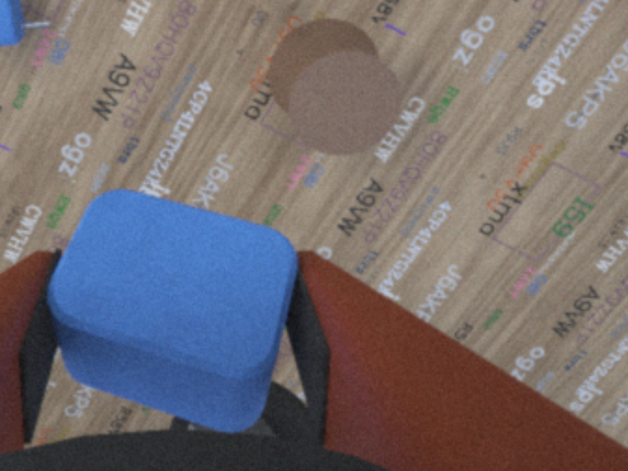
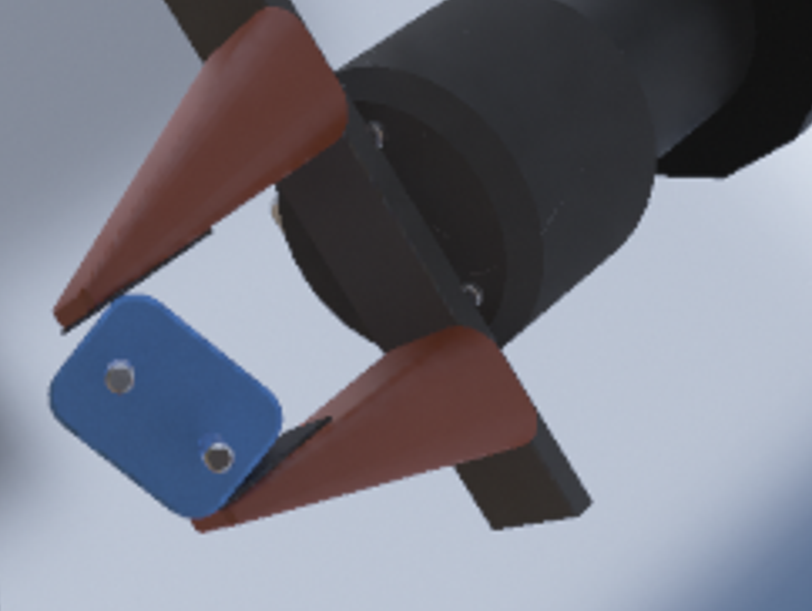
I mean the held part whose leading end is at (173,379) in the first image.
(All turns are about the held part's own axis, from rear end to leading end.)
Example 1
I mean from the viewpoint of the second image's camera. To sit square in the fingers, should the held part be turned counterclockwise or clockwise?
Clockwise
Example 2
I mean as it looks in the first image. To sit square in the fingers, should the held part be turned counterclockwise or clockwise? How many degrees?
Counterclockwise, 18 deg
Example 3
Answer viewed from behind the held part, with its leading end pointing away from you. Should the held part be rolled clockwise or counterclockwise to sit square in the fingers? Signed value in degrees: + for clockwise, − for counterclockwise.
-18
